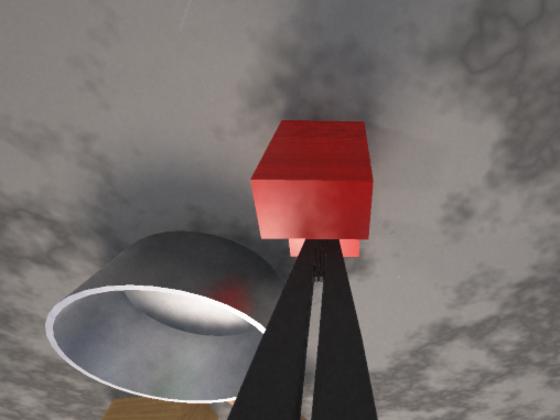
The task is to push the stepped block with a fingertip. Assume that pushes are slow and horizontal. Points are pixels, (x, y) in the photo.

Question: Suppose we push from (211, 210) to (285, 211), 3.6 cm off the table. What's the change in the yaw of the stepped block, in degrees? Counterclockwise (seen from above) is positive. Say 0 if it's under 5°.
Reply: 0
